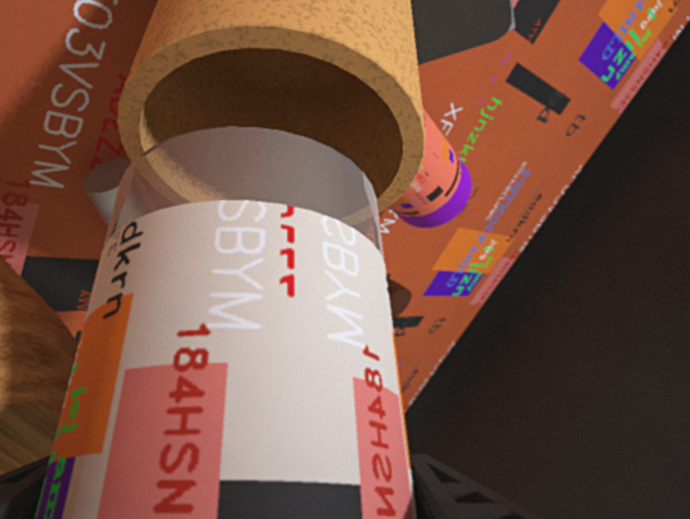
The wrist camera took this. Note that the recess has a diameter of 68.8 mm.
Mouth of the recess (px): (270,157)
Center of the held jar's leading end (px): (249,210)
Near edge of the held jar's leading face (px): (259,127)
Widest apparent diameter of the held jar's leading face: 239 px
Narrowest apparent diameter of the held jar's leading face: 137 px
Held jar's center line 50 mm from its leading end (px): (238,418)
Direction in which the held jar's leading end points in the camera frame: [0.00, -0.83, 0.56]
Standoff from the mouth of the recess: 15 mm
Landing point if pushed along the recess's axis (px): (256,166)
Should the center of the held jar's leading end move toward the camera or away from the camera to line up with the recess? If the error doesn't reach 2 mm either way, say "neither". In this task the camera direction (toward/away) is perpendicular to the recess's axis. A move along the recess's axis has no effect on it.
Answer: Toward
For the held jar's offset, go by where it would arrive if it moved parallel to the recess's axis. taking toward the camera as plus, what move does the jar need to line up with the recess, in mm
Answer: +5 mm
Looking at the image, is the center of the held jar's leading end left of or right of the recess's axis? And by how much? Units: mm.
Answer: Left, 3 mm
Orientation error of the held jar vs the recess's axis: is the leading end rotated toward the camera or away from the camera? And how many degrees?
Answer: Away, 1°
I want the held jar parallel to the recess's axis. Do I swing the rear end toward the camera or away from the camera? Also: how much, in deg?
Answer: Away, 1°
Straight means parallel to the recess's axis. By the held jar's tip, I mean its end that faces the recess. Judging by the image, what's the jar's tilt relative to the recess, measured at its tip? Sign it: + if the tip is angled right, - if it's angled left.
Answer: -4°
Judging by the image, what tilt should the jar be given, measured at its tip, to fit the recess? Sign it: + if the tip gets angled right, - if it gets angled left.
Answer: 4°
